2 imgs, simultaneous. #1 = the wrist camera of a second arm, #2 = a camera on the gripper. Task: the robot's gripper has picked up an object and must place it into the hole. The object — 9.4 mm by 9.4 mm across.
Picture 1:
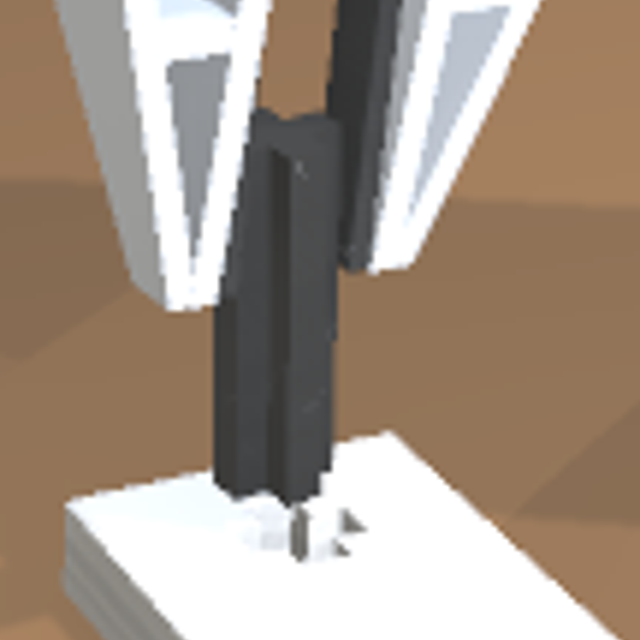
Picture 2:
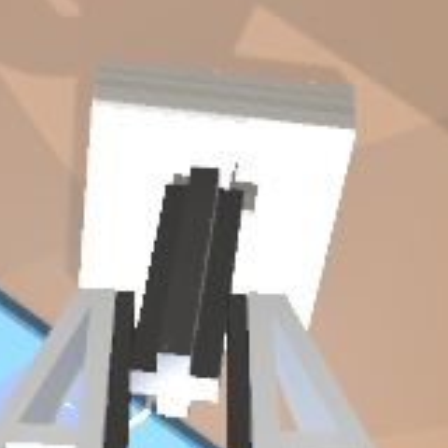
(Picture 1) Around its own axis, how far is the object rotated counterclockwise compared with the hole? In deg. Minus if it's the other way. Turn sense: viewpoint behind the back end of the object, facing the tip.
+5
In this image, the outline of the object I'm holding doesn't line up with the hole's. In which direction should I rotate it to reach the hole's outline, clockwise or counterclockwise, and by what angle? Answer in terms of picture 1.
Clockwise, 5°.
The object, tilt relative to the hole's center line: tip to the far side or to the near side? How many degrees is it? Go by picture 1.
2 degrees to the far side
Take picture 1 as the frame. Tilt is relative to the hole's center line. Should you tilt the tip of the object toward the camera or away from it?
toward
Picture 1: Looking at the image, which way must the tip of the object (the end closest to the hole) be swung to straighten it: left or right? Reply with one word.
left
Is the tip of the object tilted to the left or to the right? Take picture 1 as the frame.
The tip is tilted to the right.
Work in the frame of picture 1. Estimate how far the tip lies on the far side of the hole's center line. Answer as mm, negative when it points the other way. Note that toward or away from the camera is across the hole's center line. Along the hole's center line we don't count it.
+1.5
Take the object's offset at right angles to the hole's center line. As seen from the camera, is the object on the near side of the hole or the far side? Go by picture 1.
far
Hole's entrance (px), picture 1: (299, 527)
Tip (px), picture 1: (273, 477)
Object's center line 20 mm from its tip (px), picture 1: (276, 259)
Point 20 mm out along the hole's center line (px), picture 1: (316, 309)
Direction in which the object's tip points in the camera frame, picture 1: [0.09, 0.82, 0.57]
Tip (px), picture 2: (204, 197)
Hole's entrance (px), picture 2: (214, 194)
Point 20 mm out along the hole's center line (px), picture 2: (207, 307)
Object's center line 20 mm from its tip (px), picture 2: (185, 312)
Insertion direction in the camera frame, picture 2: [0.08, -0.69, 0.72]
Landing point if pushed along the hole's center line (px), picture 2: (206, 177)
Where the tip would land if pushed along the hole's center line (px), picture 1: (270, 516)
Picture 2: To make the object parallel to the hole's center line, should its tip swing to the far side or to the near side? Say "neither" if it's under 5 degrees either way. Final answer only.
neither
